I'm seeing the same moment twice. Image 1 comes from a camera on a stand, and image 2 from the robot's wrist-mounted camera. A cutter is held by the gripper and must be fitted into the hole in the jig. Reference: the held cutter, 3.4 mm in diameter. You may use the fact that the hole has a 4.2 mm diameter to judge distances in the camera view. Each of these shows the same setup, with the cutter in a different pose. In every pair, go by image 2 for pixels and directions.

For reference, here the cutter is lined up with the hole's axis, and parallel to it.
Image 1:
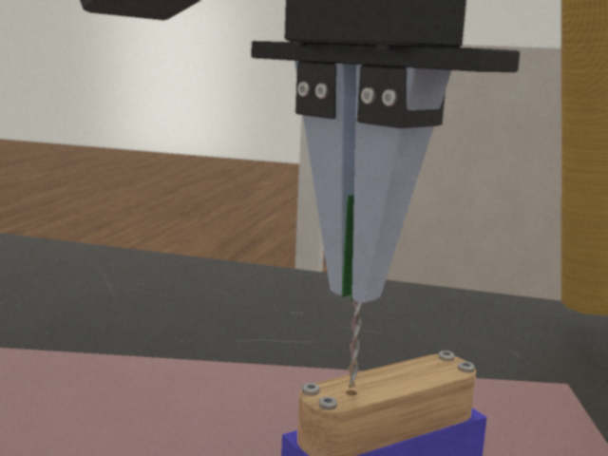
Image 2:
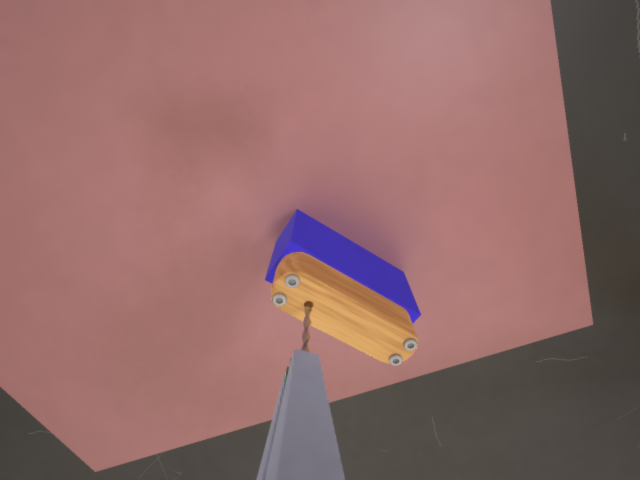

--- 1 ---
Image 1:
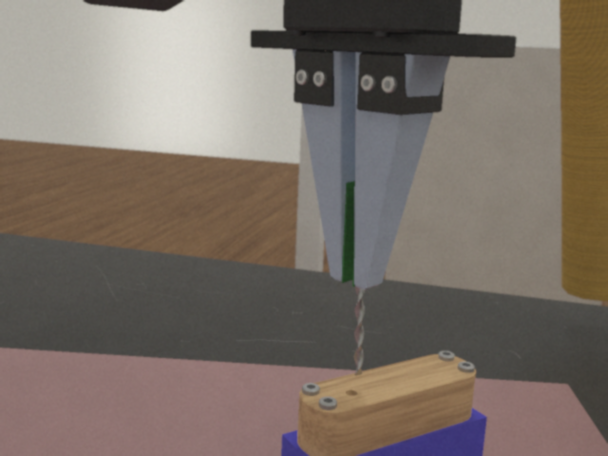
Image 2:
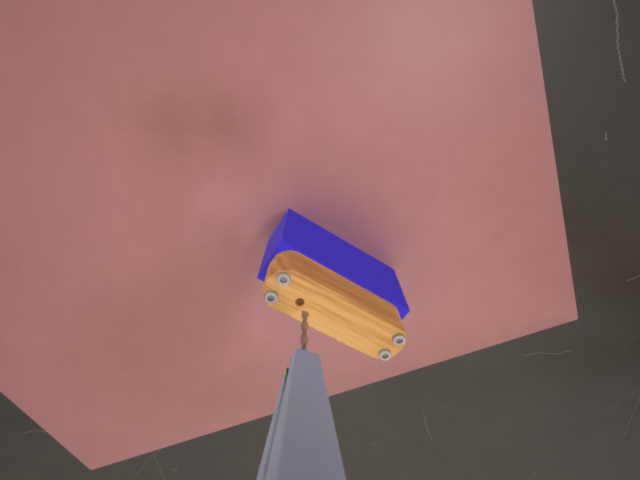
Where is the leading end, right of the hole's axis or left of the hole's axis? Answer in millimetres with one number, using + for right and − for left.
2.9

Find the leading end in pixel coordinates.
(305, 312)

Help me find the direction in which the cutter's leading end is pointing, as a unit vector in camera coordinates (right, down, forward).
[-0.02, -0.38, 0.92]

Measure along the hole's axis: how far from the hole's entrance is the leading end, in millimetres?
6.2 mm
